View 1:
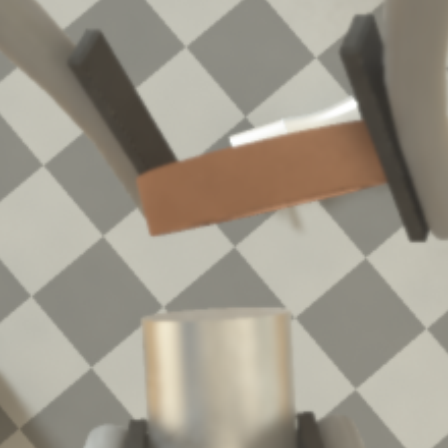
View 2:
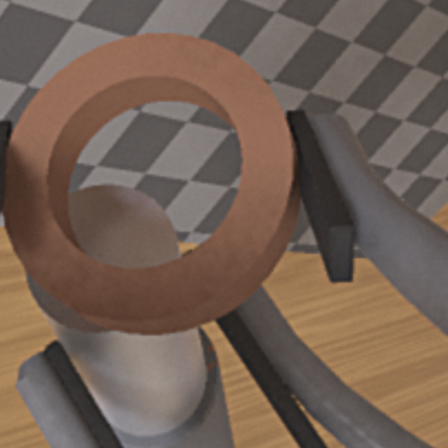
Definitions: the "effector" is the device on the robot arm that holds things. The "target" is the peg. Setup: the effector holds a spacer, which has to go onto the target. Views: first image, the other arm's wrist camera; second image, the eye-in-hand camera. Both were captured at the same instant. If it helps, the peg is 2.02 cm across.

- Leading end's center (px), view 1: (278, 207)
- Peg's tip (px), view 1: (216, 314)
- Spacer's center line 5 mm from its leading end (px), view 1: (269, 170)
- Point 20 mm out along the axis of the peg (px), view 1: (208, 165)
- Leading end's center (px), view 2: (159, 189)
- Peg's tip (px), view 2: (101, 255)
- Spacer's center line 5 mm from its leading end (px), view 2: (148, 175)
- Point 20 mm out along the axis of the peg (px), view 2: (76, 190)
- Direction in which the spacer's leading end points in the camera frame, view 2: [0.22, 0.46, 0.86]
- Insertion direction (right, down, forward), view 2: [0.07, 0.56, 0.83]
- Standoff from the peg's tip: 13.8 mm
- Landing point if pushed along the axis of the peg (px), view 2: (170, 233)
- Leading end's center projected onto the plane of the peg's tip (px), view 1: (283, 312)
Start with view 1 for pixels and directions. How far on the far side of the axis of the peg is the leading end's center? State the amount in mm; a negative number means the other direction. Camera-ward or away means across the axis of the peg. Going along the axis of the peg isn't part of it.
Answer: -2.5
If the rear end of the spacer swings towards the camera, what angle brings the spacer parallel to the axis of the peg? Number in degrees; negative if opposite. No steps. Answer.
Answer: 0
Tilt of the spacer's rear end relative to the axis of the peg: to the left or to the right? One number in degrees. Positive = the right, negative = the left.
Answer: -10
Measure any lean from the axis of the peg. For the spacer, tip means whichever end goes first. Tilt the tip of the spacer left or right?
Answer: Left
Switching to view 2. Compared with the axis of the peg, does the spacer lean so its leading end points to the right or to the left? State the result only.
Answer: Right
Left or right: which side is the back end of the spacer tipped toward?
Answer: Left
